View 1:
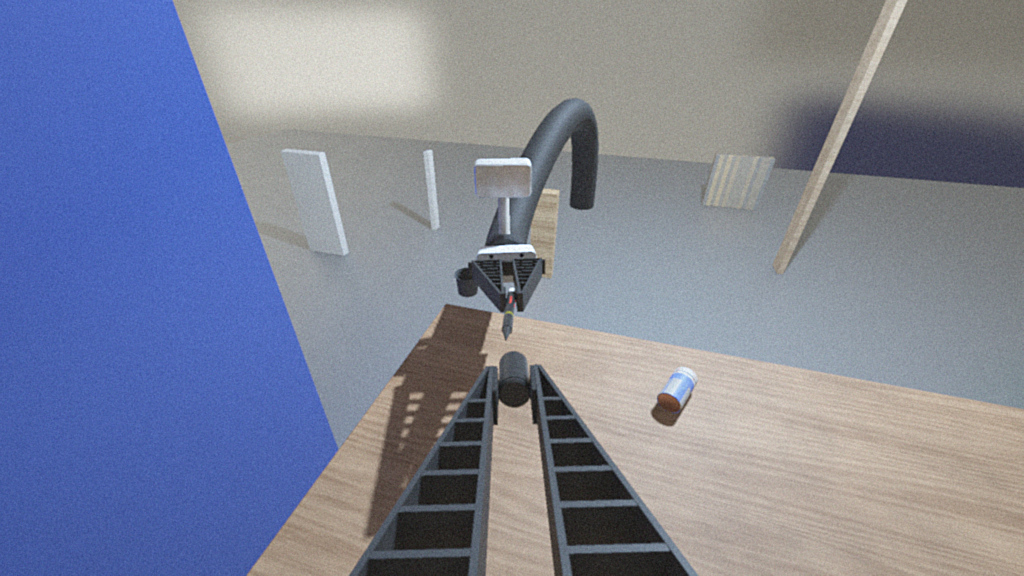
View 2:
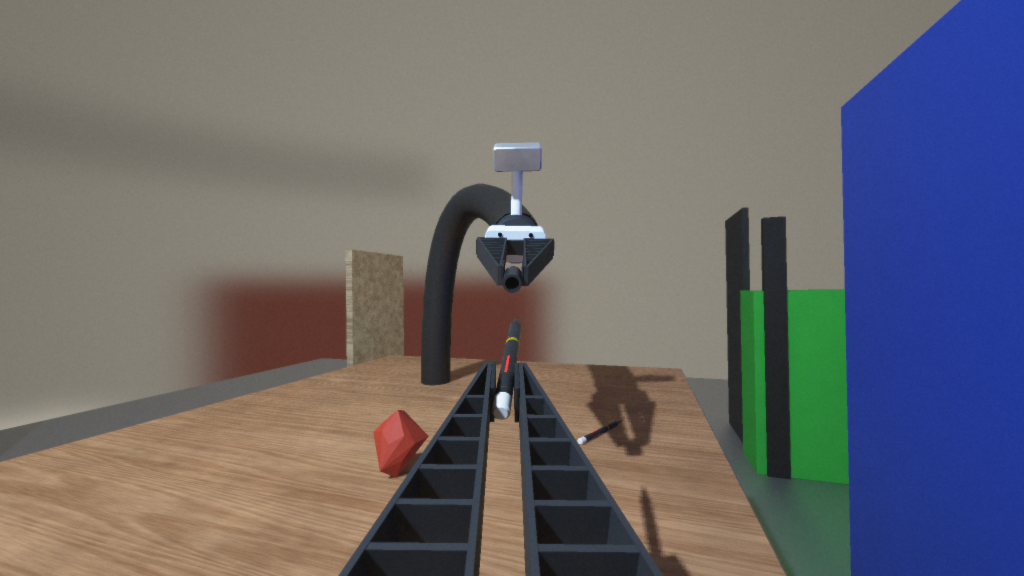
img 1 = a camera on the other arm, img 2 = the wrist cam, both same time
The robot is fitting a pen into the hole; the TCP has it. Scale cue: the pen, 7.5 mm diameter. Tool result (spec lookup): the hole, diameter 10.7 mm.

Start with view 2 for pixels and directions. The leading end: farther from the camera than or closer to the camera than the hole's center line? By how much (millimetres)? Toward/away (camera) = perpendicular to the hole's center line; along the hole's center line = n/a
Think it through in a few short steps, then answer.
View 2: leading end at [517, 317], hole at [512, 283]
View 1: leading end at [505, 340], hole at [513, 364]
Let g be the gap along the axis, d the offset away from view 2's camera, and s the offset to the right in view 2
s ≈ 4.8 mm
In view 2 it looks 21.4 mm out along the axis: 0.28 g + 0.96 d - 0.03 s = 21.4
In view 1 it looks 14.7 mm out along the axis: 0.46 g - 0.89 d - 0.03 s = 14.7
Solving: g = 48.4 mm, d = 8.3 mm
So: 8.3 mm farther
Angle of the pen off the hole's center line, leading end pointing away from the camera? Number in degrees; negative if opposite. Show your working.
If it were straight, the pen would be seen about 21° from end-on
It's seen about 21° from end-on
Its tail end leans 21 - 21 = 0°
So: 0
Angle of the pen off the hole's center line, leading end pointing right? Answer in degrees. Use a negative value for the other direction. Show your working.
Leading end at [517, 317]
50 mm back along its center line: [511, 351]
If it were straight, that would be at [516, 351]
The difference has a component of 4.7 px left
At about 1.9 px/mm, that's 4.7 / 1.9 = 2.5 mm
Its tail end leans asin(2.5 / 50) = 3° that way, so its leading end points right
So: 3
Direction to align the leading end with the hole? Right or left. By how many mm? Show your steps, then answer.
Leading end at [517, 317], hole at [512, 283]
Gap along the axis ≈ 48.5 mm
Pushed straight in, it lands at [517, 294]
Its miss has a component of 6.3 px right
Scale that way ≈ 1.31 px/mm
Offset = 6.3 / 1.31 = 4.8 mm
So: 4.8 mm left
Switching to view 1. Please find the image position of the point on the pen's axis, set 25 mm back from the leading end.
[507, 325]
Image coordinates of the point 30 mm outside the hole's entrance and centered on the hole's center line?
[512, 339]
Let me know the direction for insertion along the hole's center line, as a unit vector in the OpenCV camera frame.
[0.00, 0.28, -0.96]
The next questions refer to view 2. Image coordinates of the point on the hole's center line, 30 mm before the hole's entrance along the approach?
[511, 295]
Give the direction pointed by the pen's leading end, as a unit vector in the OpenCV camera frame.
[0.08, -0.28, 0.96]
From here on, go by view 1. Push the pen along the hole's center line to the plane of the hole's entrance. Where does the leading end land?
[505, 379]
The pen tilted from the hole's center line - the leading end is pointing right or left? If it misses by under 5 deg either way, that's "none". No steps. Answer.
none
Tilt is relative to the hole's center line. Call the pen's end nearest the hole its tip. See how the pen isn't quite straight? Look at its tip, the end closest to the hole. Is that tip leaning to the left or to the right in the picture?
Left
